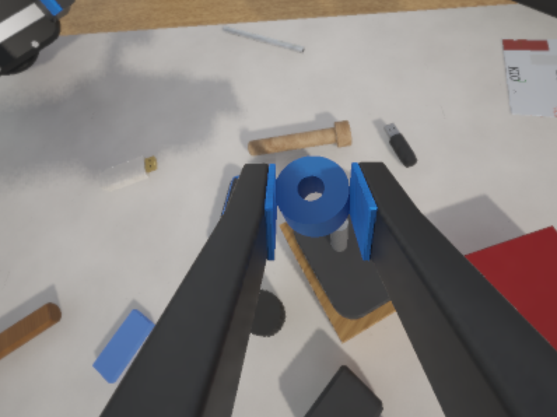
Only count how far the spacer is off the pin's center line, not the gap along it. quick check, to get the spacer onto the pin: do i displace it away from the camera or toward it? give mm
away from the camera, 2.3 mm
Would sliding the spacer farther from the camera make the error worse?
No
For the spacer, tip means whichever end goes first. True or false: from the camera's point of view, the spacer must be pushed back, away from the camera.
True
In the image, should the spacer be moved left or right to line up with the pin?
Right
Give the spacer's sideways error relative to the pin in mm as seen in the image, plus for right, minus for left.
-8.2 mm
